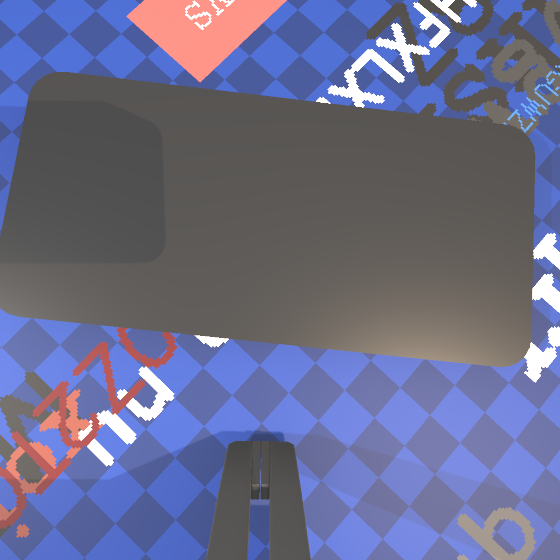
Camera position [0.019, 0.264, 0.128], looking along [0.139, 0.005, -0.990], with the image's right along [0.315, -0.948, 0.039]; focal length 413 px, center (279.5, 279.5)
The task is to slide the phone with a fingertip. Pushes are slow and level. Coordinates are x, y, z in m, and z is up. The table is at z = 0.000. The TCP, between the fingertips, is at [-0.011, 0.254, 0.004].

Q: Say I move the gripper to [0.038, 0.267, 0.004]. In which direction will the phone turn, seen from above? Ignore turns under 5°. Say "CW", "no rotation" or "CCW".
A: no rotation

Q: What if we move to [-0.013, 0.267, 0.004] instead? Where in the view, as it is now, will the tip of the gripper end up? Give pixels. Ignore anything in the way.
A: [216, 439]
